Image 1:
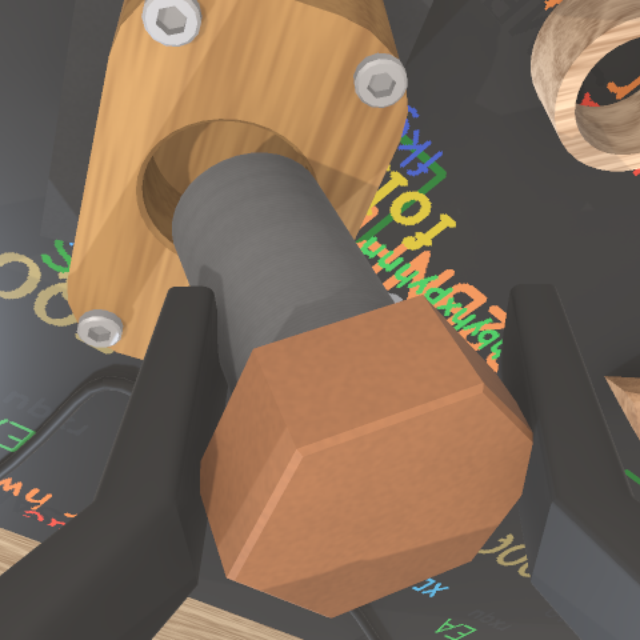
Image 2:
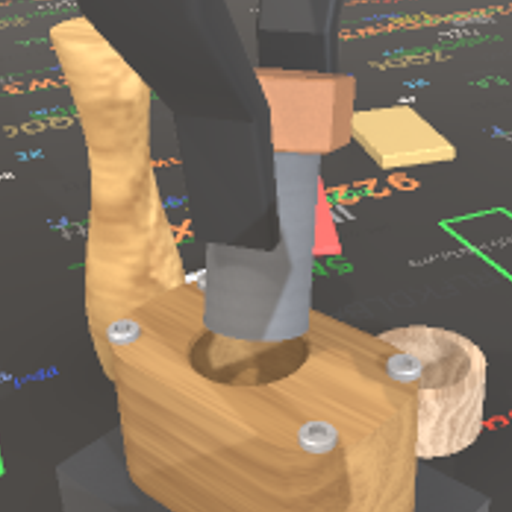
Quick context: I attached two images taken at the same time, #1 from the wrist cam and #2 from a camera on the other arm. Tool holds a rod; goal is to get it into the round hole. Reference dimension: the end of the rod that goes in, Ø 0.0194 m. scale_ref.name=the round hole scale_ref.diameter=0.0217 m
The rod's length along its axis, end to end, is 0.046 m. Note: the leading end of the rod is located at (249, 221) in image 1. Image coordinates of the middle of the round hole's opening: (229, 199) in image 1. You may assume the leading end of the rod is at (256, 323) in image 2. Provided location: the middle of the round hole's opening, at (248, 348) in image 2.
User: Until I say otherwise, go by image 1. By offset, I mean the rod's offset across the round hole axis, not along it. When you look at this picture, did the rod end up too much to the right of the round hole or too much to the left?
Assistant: right
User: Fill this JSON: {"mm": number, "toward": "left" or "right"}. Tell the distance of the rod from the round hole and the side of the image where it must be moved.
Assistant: {"mm": 3, "toward": "left"}
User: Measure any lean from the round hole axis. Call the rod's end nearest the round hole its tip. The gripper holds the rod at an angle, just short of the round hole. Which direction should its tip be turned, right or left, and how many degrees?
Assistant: Right, 16 degrees
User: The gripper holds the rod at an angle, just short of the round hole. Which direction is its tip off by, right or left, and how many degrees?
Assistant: Left, 16 degrees
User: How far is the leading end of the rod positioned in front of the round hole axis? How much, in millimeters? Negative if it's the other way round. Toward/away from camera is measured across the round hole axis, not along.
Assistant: 0
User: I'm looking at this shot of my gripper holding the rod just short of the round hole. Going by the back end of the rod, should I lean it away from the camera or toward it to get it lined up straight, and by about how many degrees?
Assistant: Away from the camera, 2°
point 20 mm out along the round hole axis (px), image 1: (225, 305)
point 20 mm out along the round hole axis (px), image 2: (242, 254)
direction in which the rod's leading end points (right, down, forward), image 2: [-0.06, 0.97, 0.22]
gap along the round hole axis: 4 mm
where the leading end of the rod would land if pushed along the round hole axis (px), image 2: (257, 341)
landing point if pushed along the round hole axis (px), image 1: (249, 202)
